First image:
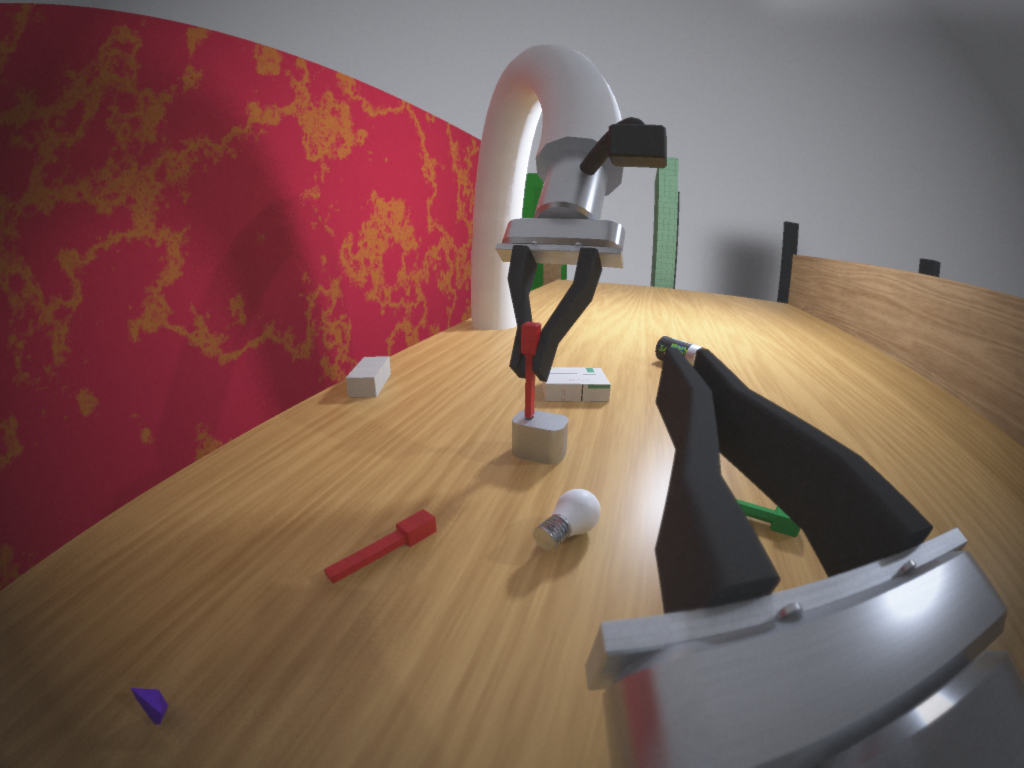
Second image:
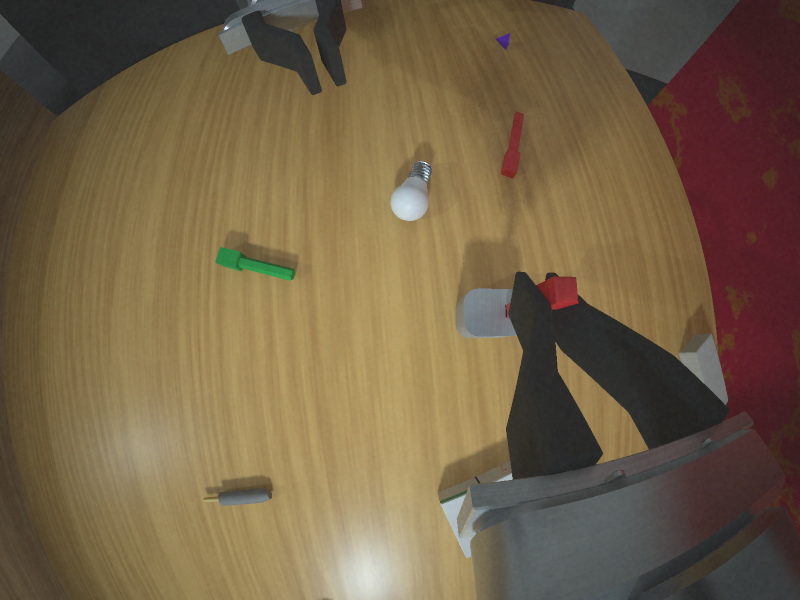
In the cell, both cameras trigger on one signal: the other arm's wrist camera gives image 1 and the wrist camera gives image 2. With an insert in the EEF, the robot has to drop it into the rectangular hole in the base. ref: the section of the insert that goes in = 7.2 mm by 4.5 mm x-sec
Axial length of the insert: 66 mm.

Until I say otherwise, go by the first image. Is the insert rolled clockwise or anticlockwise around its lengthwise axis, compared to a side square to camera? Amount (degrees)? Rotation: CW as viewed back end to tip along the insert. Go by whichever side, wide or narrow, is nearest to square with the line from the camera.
Hard to tell from this view: somewhere between 42° clockwise and 3° anticlockwise. I'd look again from closer, or from another side.

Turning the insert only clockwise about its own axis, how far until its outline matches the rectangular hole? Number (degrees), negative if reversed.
0

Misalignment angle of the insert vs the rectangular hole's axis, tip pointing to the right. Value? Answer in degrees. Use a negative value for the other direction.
0

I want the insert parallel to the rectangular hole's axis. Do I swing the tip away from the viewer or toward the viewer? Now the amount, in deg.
0°
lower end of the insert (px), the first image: [529, 415]
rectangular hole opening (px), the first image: [529, 417]
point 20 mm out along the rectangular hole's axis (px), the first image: [530, 391]
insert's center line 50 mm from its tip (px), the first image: [531, 346]
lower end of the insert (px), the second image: [510, 310]
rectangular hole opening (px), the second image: [509, 310]
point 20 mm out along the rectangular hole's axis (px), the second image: [522, 306]
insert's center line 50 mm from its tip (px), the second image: [549, 296]
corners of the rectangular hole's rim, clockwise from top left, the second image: [505, 304], [513, 304], [513, 317], [505, 317]
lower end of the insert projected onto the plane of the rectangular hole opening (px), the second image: [509, 311]
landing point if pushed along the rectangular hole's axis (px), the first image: [529, 417]
